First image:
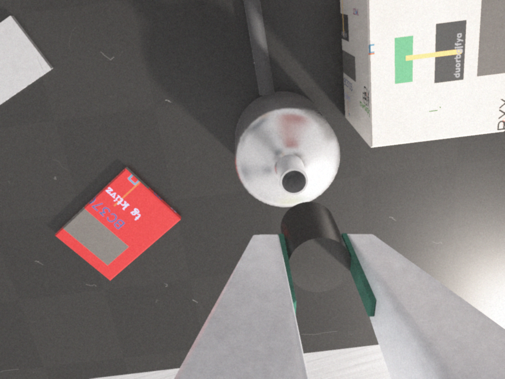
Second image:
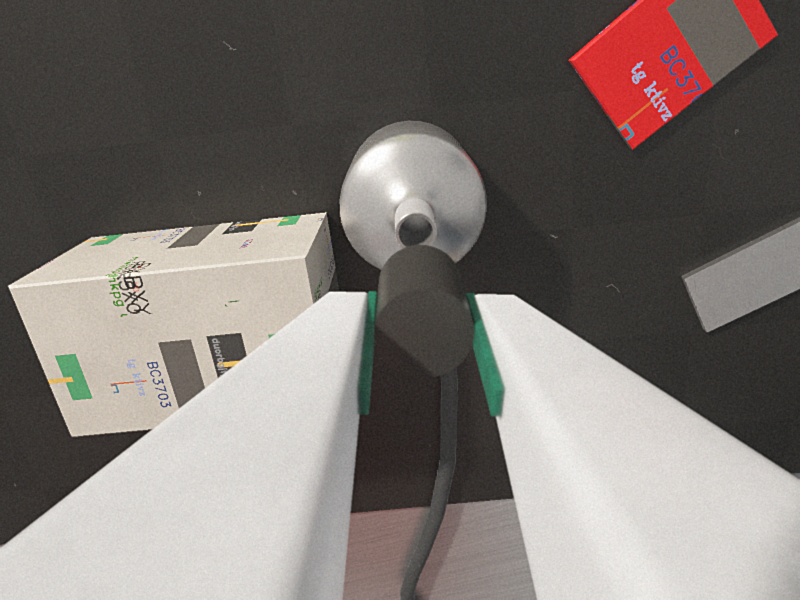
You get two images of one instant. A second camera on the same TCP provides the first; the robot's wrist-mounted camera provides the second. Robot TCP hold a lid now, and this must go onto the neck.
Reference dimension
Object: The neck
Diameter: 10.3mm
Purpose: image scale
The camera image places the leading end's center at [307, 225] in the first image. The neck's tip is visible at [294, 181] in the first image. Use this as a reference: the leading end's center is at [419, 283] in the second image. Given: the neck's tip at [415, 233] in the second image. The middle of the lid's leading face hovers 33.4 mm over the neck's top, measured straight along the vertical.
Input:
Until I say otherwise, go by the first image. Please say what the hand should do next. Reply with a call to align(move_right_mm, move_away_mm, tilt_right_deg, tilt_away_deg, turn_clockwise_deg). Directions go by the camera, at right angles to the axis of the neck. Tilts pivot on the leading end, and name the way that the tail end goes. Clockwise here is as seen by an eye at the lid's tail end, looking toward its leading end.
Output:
align(-0.2, -0.3, 0, 0, 0)
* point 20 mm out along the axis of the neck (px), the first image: [300, 205]
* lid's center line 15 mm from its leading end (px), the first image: [315, 252]
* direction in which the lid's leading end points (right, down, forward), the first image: [-0.03, -0.38, 0.92]
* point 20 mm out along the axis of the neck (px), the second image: [418, 260]
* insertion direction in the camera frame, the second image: [0.00, -0.40, 0.92]
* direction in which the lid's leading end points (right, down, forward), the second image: [0.00, -0.40, 0.92]
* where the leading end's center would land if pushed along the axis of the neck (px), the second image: [414, 232]
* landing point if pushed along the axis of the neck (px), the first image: [294, 182]
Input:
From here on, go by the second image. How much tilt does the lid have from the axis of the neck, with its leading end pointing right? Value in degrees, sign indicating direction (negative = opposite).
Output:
0
